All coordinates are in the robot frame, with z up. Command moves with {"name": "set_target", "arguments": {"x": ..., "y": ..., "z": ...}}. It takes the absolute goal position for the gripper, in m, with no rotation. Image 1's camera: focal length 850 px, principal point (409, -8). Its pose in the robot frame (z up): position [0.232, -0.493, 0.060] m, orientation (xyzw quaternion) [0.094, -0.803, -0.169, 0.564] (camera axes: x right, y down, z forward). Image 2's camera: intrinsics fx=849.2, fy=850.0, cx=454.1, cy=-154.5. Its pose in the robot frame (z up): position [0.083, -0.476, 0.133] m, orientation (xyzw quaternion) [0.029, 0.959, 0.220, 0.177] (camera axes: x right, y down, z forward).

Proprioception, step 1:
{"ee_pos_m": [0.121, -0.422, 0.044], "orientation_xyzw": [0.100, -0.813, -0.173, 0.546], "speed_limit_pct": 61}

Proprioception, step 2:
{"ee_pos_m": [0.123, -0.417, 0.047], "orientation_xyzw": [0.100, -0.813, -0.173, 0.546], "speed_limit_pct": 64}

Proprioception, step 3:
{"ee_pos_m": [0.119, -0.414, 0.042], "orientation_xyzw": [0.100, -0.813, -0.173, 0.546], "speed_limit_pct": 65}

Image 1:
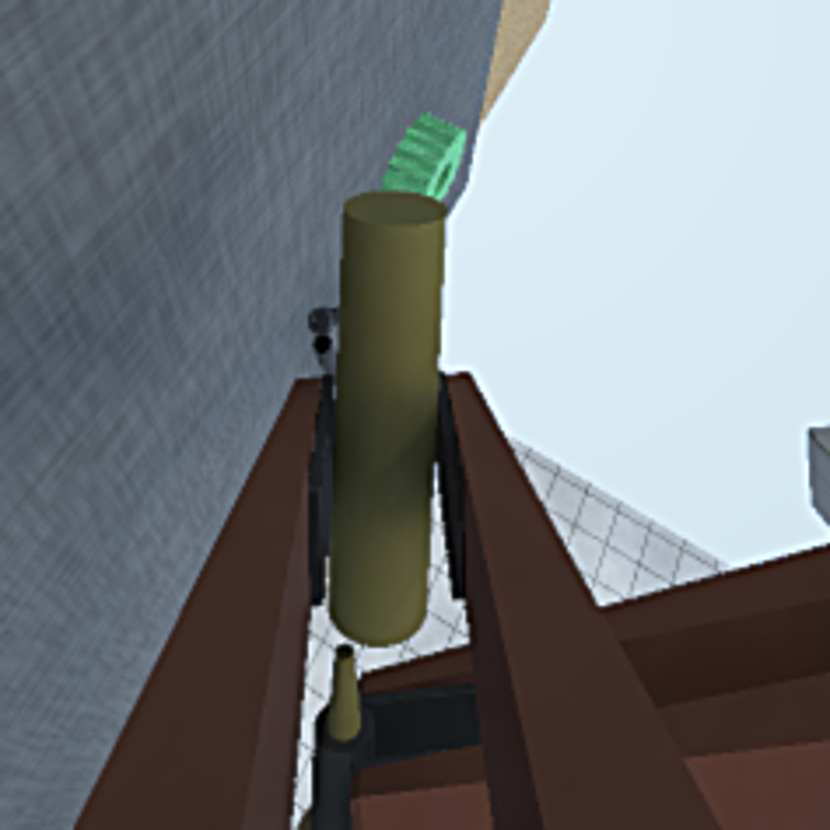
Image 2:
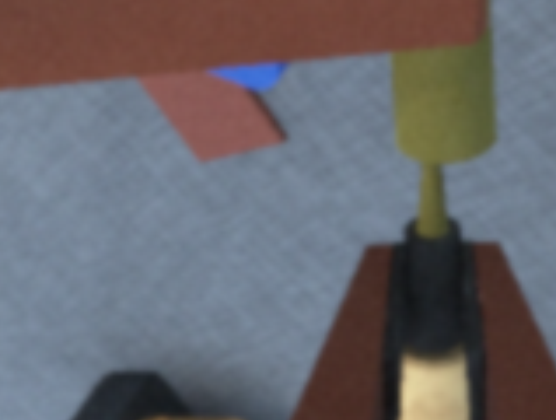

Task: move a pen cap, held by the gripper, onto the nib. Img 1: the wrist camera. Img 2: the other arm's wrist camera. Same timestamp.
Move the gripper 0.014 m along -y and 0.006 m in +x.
{"name": "set_target", "arguments": {"x": 0.125, "y": -0.428, "z": 0.042}}
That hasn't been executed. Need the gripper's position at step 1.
[0.121, -0.422, 0.044]
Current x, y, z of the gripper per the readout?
[0.119, -0.414, 0.042]
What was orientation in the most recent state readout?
[0.100, -0.813, -0.173, 0.546]
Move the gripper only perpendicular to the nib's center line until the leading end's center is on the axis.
{"name": "set_target", "arguments": {"x": 0.123, "y": -0.413, "z": 0.039}}
